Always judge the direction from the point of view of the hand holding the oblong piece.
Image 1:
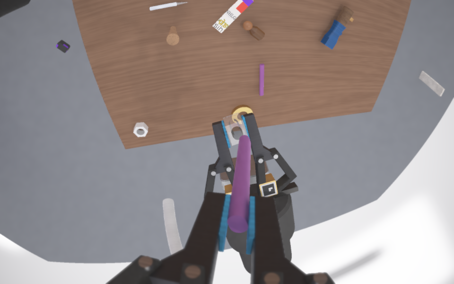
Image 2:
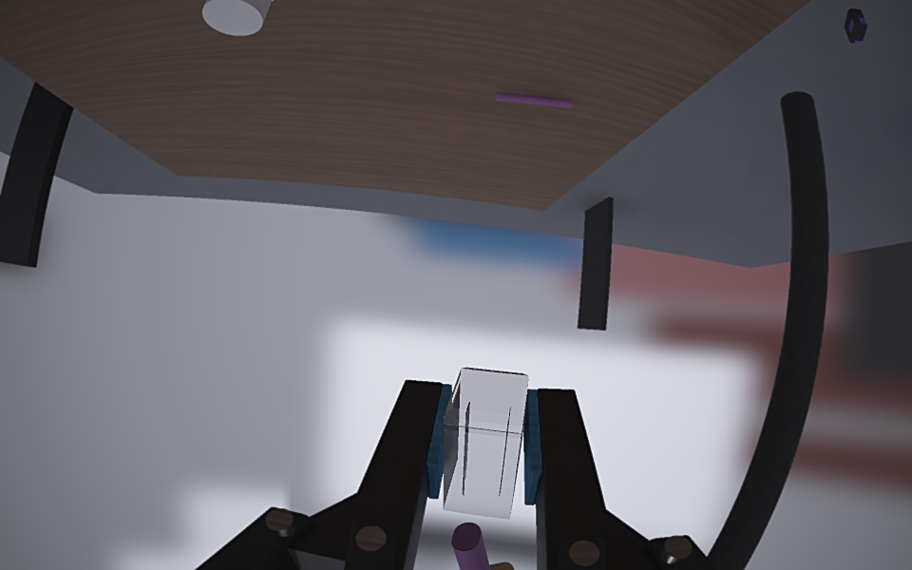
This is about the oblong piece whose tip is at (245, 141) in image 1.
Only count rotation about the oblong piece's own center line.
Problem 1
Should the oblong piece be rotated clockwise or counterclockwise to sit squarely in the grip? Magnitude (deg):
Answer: 22° clockwise
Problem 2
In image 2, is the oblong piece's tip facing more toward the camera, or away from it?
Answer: toward
